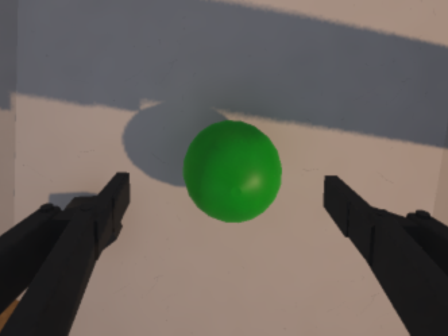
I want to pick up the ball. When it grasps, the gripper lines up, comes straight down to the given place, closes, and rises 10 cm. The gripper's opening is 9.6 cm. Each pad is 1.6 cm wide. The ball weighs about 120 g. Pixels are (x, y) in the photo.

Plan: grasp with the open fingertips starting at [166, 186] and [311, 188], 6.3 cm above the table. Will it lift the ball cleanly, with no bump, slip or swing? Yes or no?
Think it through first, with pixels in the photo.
Way in: clear.
The fingers overlap it by 0.9 cm from their tips.
They meet a corner or a slope.
That's too steep for friction to hold.
Answer: No
